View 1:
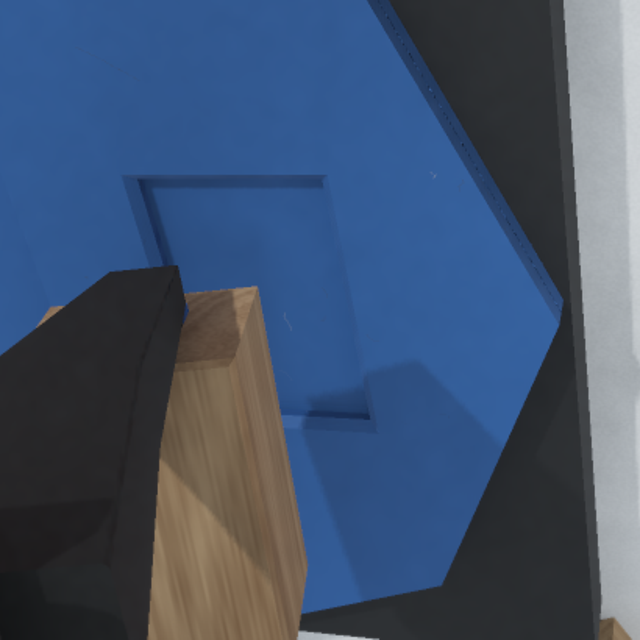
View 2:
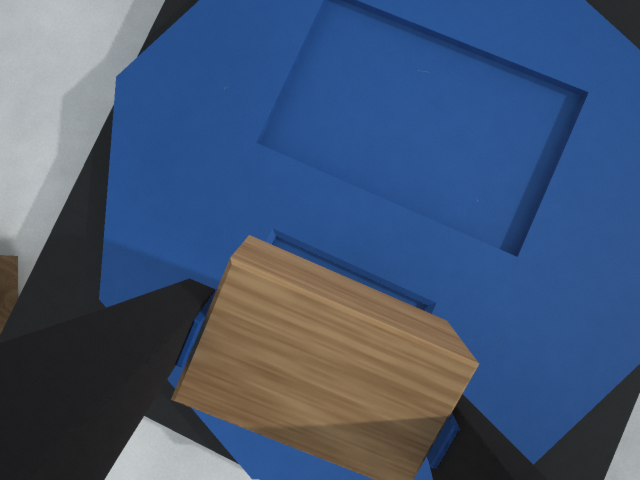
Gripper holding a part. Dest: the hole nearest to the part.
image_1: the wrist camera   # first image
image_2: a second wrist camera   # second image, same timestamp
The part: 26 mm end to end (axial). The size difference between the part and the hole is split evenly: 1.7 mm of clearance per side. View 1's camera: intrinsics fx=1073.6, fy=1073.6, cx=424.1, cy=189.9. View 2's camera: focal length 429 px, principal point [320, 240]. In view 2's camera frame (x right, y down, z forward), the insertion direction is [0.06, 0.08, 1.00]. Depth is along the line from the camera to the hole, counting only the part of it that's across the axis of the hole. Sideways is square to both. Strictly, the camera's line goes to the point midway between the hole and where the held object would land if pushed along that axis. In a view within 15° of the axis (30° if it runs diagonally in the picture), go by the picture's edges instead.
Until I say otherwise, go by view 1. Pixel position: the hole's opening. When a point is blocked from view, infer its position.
[256, 310]

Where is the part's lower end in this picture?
[186, 439]

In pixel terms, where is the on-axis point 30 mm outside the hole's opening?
[200, 411]

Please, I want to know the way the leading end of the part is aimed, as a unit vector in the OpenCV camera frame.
[0.00, -0.35, 0.94]

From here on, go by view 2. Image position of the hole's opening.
[328, 318]

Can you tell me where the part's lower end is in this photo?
[322, 334]

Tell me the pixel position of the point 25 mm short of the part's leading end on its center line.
[323, 382]

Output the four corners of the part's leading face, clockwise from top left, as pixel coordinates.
[251, 238], [441, 321], [387, 420], [205, 346]

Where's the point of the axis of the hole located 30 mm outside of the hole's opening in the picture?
[324, 329]

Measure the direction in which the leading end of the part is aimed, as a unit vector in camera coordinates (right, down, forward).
[0.00, -0.20, 0.98]

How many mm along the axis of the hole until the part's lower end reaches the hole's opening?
37.0 mm

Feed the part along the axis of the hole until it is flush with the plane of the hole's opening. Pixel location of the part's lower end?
[328, 319]

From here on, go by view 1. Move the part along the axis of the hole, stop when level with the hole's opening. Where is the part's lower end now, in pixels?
[257, 310]

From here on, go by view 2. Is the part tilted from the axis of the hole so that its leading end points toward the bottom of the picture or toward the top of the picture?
Up

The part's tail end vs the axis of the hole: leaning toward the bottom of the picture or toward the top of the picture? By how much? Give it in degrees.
Down, 16°

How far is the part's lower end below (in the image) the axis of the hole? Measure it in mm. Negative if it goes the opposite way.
0.3

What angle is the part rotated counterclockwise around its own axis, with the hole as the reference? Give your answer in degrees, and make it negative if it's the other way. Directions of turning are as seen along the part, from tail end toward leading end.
0

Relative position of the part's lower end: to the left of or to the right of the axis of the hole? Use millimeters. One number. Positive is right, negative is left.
-0.1

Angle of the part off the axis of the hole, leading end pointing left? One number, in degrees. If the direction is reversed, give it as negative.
3

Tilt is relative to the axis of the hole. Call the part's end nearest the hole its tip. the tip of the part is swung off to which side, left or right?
left
